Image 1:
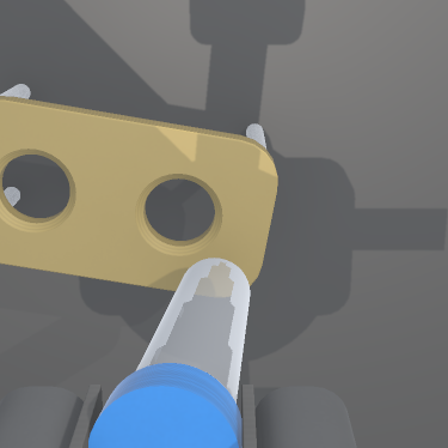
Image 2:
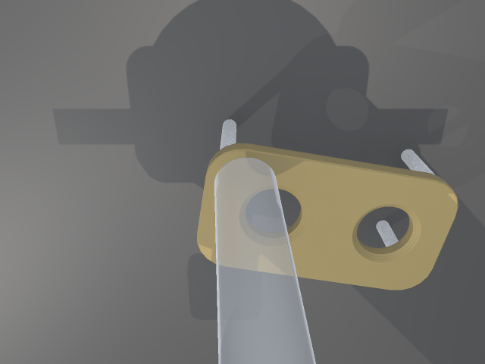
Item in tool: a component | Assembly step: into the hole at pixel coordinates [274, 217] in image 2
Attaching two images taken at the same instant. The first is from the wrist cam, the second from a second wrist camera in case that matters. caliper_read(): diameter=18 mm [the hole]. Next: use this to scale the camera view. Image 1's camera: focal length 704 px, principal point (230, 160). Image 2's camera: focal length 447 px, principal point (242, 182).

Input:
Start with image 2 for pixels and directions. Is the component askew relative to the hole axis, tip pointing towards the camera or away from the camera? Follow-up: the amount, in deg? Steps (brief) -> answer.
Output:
If it were straight, the component would be seen about 26° from end-on
It's seen about 36° from end-on
Its rear end leans 36 - 26 = 10° away from the camera, so its tip points towards the camera
Answer: 10° towards
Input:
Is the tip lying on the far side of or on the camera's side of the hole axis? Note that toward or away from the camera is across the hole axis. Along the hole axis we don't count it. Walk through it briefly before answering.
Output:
Image 2: tip at (245, 181), hole at (274, 217)
Image 1: tip at (215, 291), hole at (178, 215)
Let g be the gap along the axis, d the offset away from image 2's camera, and s the offset to the right in image 2
s ≈ -7.7 mm
In image 2 it looks -10.8 mm out along the axis: 0.51 g + 0.86 d + 0.05 s = -10.8
In image 1 it looks 16.3 mm out along the axis: 0.35 g - 0.9 d + 0.27 s = 16.3
Solving: g = 8.5 mm, d = -17.1 mm
Answer: camera's side
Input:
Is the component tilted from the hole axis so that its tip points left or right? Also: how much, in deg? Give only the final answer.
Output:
3° left
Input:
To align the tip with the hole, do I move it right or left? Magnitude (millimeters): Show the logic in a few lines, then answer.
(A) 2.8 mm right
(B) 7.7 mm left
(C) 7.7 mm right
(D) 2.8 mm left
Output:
Tip at (245, 181), hole at (274, 217)
Gap along the axis ≈ 8.5 mm
Pushed straight in, it lands at (244, 169)
Its miss has a component of 25.4 px left
Scale that way ≈ 3.29 px/mm
Offset = 25.4 / 3.29 = 7.7 mm
Answer: C
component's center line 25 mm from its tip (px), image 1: (204, 325)
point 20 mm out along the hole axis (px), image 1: (172, 247)
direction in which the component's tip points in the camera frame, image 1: [0.07, -0.10, 0.99]
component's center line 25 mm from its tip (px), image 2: (252, 244)
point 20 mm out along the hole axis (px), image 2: (278, 254)
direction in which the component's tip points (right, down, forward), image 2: [-0.07, -0.59, 0.81]
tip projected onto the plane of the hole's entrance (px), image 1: (215, 276)
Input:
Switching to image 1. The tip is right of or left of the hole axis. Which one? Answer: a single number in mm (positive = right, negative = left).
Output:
11.0
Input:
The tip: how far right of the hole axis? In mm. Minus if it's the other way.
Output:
11.0
